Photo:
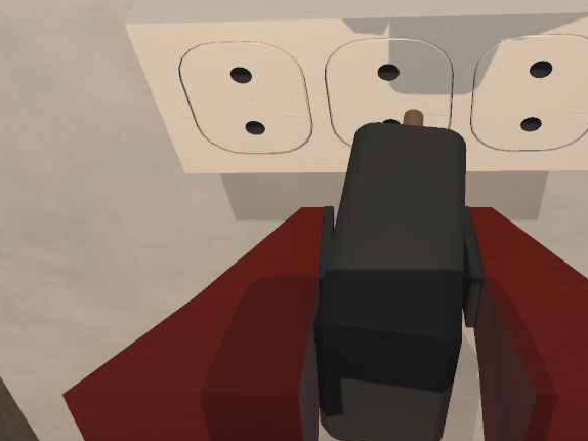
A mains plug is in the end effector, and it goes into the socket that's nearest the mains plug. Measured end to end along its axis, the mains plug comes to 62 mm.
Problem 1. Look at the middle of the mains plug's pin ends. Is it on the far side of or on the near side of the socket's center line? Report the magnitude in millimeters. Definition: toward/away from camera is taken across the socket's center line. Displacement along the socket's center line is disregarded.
Near side, 6.2 mm
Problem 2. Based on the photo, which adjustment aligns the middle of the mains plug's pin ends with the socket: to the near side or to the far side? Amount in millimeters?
Far side, 6.2 mm
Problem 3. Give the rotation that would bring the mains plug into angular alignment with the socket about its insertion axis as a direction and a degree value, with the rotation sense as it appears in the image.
anticlockwise 4 deg
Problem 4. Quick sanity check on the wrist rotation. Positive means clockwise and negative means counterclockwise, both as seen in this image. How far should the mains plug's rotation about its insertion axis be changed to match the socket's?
-4°
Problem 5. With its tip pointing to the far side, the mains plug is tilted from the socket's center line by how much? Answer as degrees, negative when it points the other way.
6
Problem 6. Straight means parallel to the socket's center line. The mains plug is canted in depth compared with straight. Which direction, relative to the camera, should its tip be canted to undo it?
Toward the camera
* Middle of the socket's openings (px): (389, 100)
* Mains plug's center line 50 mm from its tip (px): (389, 332)
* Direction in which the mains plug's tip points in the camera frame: [0.13, -0.68, 0.72]
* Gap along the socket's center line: 22.6 mm
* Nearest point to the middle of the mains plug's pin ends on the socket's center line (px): (387, 165)
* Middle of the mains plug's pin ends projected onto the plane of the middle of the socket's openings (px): (411, 82)
